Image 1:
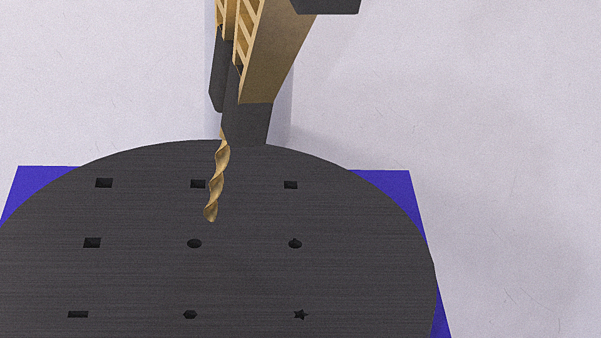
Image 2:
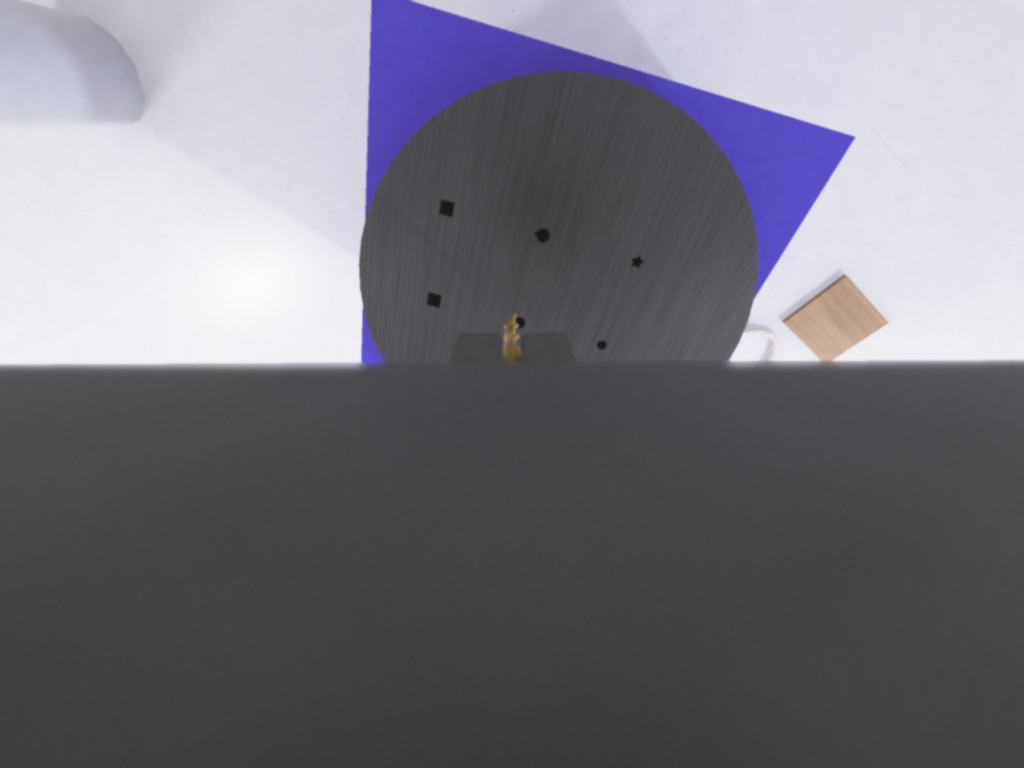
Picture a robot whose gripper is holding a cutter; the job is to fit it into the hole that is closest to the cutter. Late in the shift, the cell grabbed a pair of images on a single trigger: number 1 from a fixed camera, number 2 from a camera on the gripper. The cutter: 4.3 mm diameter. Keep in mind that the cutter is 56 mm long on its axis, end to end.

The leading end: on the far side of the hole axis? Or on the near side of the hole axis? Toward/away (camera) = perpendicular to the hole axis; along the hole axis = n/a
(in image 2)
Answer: near side
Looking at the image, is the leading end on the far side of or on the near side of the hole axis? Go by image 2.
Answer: near side
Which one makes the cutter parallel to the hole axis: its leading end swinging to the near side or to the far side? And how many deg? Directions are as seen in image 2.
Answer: 9.1 degrees to the near side
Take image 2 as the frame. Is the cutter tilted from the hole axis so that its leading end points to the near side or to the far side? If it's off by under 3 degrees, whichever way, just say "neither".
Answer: far side
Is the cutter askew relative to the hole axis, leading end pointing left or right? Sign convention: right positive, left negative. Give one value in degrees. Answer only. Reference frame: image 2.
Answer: -4.3
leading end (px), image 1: x=209, y=217
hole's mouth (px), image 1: x=194, y=243
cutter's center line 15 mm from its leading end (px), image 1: x=217, y=179
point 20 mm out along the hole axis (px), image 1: x=193, y=189
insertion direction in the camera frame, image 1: [-0.05, 0.82, 0.57]
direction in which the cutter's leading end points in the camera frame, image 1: [-0.21, 0.76, 0.61]
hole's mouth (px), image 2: x=518, y=322
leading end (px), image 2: x=511, y=318
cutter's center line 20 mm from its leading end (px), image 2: x=511, y=336
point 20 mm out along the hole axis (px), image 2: x=513, y=349
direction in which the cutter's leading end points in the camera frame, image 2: [-0.01, -0.42, 0.91]
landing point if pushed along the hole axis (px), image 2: x=513, y=309
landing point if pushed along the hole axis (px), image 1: x=209, y=237
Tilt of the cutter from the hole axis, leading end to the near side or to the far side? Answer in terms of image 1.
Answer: far side
